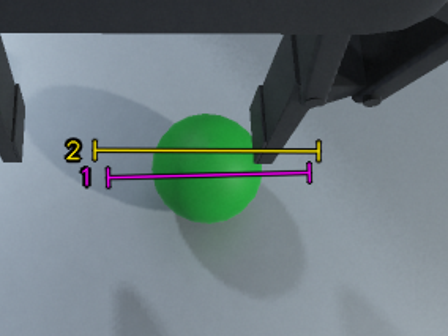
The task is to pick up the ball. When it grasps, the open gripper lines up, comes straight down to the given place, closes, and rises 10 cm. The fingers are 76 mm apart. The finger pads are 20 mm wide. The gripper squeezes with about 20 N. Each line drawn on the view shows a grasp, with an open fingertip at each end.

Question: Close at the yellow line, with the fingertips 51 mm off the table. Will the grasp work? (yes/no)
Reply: no
